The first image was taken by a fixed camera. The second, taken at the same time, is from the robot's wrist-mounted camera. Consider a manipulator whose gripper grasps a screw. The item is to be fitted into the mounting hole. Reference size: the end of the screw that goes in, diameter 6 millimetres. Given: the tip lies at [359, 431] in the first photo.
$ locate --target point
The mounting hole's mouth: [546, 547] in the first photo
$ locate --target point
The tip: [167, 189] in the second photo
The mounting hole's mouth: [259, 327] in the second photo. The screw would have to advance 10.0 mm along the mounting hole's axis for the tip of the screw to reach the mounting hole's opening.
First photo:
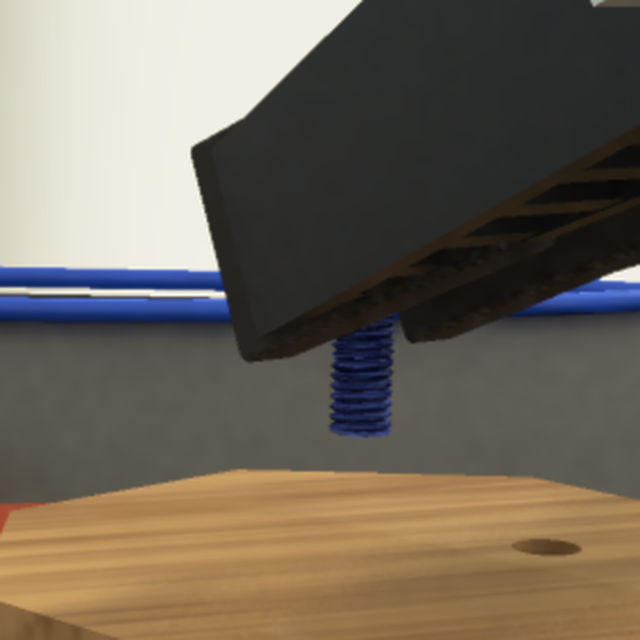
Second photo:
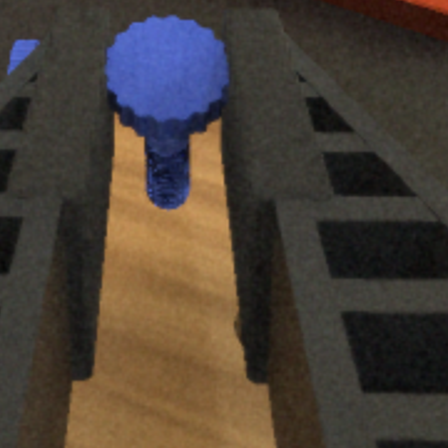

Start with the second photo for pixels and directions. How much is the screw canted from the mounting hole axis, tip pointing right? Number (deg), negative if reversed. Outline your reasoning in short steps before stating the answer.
Tip at [167, 189]
20 mm back along its center line: [167, 104]
If it were straight, that would be at [167, 104]
The difference has a component of 0.0 px left
At about 8.41 px/mm, that's 0.0 / 8.41 = 0.0 mm
Its top leans asin(0.0 / 20) = 0° that way
Answer: 0
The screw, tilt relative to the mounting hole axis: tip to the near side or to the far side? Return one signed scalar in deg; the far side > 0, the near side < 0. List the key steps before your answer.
If it were straight, the screw would be seen about 28° from end-on
It's seen about 28° from end-on
Its top leans 28 - 28 = 0°
Answer: 0
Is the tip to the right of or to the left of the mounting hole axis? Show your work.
Tip at [167, 189], mounting hole at [259, 327]
Gap along the axis ≈ 10.0 mm
Pushed straight in, it lands at [168, 225]
Its miss has a component of 98.1 px left
Scale that way ≈ 7.41 px/mm
Offset = 98.1 / 7.41 = 13.2 mm
Answer: left
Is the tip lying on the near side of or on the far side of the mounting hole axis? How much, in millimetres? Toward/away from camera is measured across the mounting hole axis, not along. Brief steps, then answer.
The second photo: tip at [167, 189], mounting hole at [259, 327]
The first photo: tip at [359, 431], mounting hole at [546, 547]
Let g be the gap along the axis, d the offset away from the second photo's camera, and s the offset to the right in the second photo
s ≈ -13.2 mm
In the second photo it looks 12.6 mm out along the axis: 0.36 g + 0.92 d + 0.14 s = 12.6
In the first photo it looks 9.8 mm out along the axis: 0.97 g + 0.18 d + 0.15 s = 9.8
Solving: g = 10.0 mm, d = 11.8 mm
Answer: far side, 11.8 mm
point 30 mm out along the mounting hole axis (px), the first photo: [563, 225]
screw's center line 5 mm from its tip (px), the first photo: [361, 378]
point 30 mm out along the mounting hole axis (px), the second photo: [279, 214]
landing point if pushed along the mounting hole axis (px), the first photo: [356, 536]
